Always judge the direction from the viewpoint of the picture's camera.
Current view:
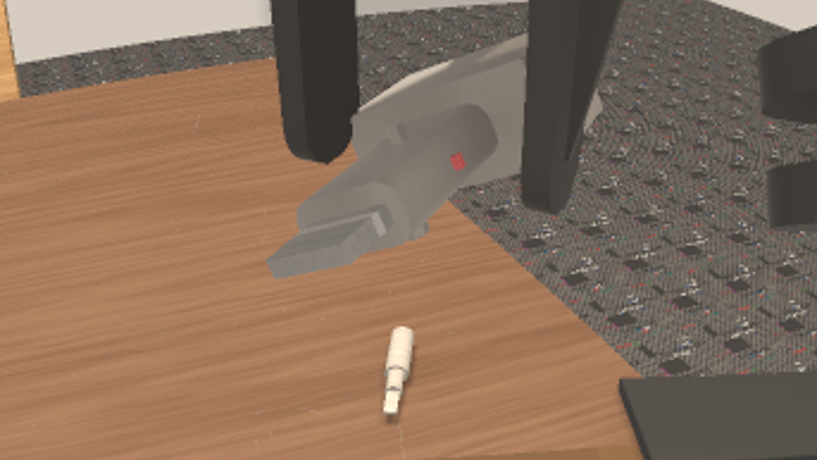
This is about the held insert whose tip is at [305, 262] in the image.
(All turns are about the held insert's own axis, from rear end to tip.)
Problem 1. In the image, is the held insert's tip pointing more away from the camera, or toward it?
Toward
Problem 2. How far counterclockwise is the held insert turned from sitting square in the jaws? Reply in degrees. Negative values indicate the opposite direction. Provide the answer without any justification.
26
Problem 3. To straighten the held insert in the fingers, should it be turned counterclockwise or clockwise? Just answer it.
Clockwise
